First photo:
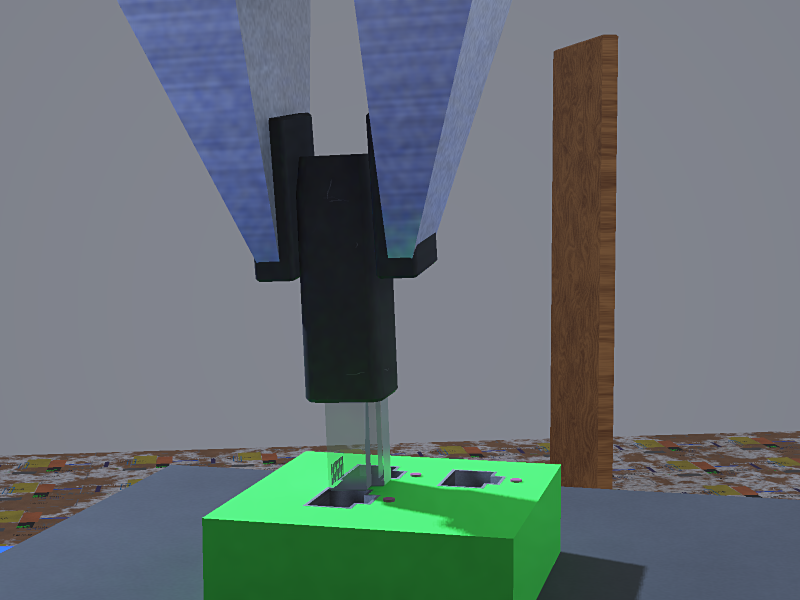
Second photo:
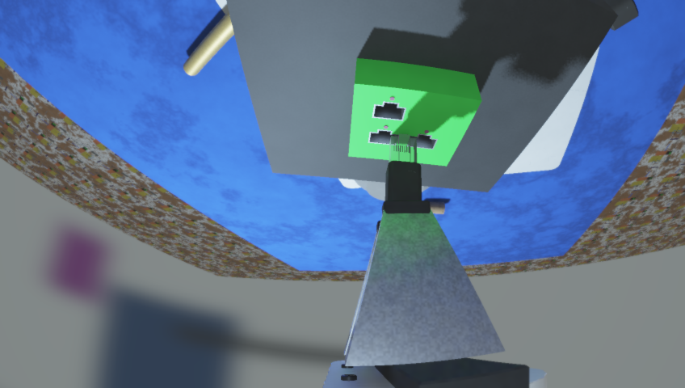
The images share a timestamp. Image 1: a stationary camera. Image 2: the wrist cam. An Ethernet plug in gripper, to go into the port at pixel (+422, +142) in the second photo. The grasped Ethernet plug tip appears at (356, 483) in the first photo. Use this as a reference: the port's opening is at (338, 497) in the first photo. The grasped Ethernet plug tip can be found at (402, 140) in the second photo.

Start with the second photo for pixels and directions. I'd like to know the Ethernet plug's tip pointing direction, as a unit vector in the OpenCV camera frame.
[0.09, -0.90, 0.43]
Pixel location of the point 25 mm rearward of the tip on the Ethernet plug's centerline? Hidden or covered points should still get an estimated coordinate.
(403, 189)
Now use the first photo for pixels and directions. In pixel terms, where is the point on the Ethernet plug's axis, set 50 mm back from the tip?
(343, 189)
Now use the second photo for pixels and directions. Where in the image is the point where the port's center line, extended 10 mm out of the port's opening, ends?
(423, 160)
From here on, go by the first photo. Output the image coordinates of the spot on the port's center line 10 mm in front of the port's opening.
(338, 437)
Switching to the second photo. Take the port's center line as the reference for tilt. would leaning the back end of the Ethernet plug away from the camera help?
no
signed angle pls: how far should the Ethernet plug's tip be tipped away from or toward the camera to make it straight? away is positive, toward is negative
+2°
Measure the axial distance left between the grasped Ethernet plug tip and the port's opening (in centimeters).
0.0 cm
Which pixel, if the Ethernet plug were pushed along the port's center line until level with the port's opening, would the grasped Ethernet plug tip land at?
(402, 140)
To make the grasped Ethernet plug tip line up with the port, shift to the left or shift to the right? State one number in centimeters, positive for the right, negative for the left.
0.9
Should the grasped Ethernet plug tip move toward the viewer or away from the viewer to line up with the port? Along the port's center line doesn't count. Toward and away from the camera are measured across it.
Away
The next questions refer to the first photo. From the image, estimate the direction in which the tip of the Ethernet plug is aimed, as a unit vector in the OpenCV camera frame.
[0.04, 1.00, 0.09]
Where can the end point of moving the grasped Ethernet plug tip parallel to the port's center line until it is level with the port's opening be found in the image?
(356, 485)
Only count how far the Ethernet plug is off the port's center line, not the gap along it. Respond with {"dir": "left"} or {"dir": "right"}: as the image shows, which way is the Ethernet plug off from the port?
{"dir": "right"}
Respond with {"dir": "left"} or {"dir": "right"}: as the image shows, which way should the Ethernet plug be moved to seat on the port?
{"dir": "left"}
